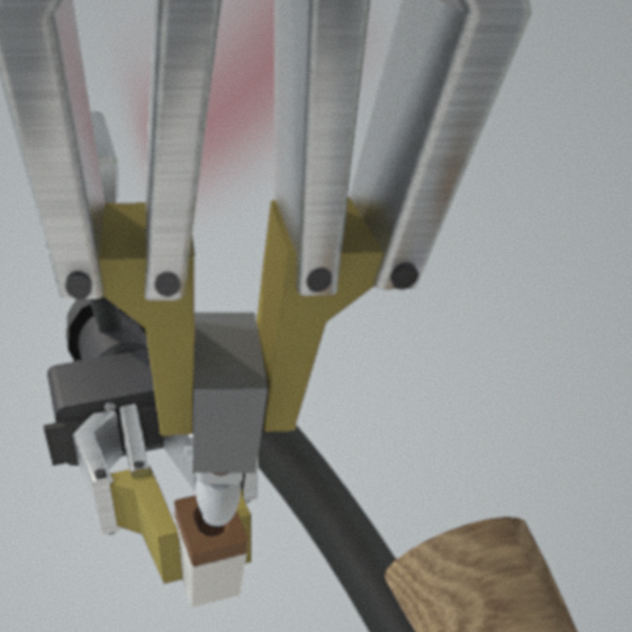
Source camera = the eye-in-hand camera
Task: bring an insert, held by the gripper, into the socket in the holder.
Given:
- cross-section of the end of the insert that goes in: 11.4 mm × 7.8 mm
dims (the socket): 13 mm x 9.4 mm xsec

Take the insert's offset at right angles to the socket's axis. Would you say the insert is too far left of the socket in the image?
No

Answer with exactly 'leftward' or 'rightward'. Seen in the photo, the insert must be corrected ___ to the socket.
leftward

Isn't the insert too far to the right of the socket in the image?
Yes

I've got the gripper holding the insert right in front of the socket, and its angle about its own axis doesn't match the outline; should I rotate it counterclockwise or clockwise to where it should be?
Rotate it 15.7° counterclockwise.

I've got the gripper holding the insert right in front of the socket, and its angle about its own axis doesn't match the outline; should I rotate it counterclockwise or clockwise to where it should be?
Rotate it 15.7° counterclockwise.

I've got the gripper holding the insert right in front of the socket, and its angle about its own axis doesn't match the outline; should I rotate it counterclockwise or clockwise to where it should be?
Rotate it 15.7° counterclockwise.

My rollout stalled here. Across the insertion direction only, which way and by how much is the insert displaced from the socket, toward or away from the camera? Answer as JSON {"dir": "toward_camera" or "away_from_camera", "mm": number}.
{"dir": "toward_camera", "mm": 4.3}

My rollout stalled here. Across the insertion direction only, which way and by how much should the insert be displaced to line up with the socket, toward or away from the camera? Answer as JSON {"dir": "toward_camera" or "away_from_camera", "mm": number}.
{"dir": "away_from_camera", "mm": 4.3}
